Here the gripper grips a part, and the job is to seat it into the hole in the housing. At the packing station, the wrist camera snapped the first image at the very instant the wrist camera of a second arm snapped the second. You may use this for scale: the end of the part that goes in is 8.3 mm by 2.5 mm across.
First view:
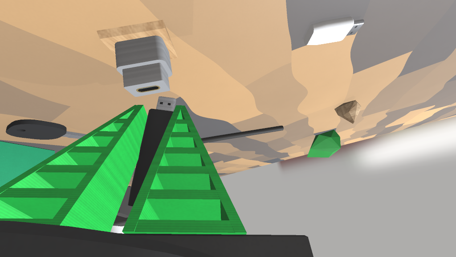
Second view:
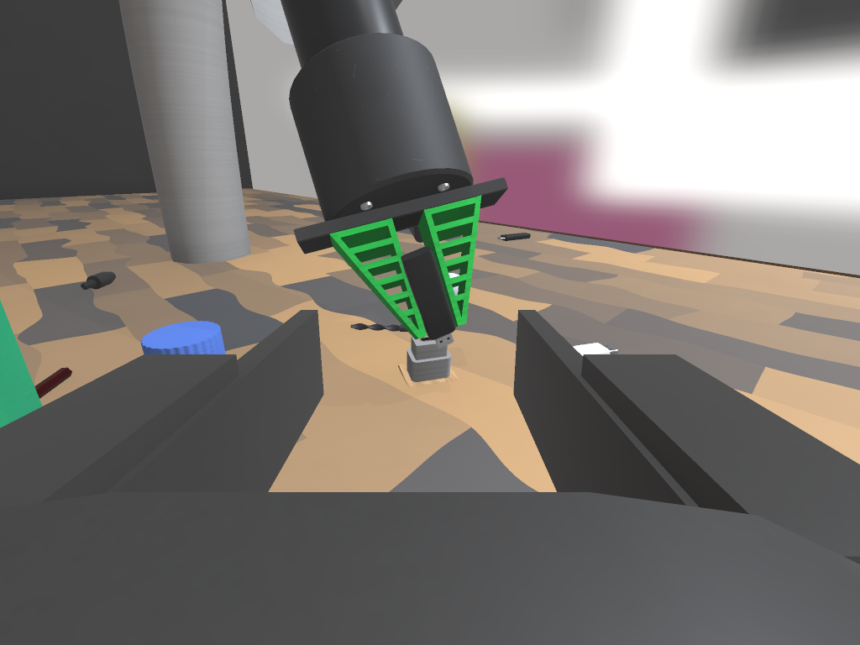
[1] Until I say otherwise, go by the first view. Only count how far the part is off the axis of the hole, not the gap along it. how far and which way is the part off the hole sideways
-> 7.5 mm right

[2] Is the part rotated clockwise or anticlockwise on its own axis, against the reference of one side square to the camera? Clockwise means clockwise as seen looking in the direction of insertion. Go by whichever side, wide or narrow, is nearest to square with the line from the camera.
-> anticlockwise

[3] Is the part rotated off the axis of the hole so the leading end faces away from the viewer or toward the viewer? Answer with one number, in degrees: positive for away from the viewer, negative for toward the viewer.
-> -6

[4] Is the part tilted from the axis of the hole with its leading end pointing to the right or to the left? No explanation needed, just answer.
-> right

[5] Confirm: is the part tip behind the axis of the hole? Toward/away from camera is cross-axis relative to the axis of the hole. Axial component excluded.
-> yes
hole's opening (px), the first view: (148, 89)
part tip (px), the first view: (167, 97)
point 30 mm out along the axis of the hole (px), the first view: (156, 159)
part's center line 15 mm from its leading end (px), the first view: (160, 128)
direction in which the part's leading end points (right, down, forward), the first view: [0.13, -0.97, 0.21]
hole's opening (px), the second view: (429, 338)
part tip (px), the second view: (445, 344)
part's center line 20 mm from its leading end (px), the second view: (434, 309)
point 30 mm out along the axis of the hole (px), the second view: (431, 281)
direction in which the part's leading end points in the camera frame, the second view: [0.27, 0.80, 0.53]
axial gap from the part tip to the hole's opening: 1.4 mm
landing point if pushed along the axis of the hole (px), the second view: (445, 346)
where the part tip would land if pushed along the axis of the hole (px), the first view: (167, 95)
